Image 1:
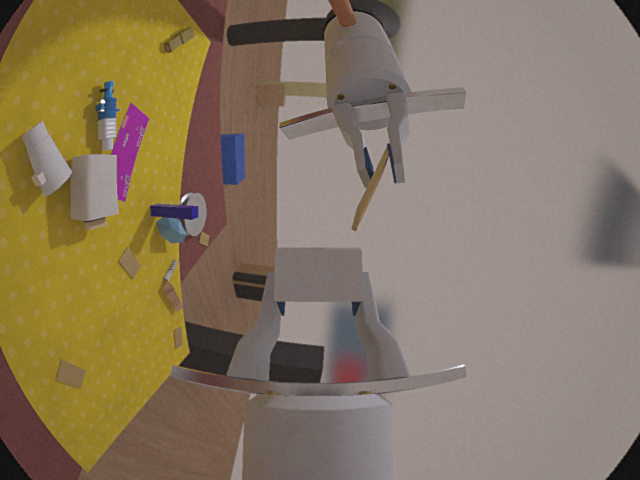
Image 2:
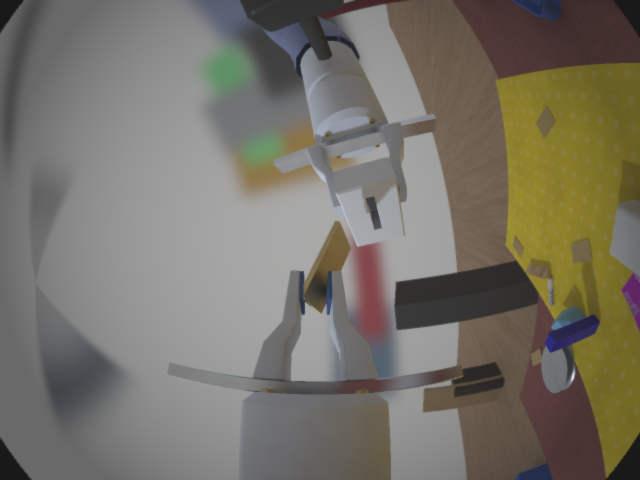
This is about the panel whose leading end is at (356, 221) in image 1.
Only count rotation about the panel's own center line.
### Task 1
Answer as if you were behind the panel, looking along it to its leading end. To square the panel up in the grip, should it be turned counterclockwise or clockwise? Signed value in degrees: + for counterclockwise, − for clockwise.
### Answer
-21.5
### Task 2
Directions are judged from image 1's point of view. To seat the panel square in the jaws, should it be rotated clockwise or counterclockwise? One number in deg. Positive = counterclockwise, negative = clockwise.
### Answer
21.5
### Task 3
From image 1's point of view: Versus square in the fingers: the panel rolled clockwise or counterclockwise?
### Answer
clockwise
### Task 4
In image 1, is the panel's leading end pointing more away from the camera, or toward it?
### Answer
toward
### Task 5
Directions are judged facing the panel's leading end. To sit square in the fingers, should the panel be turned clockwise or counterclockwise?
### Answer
counterclockwise
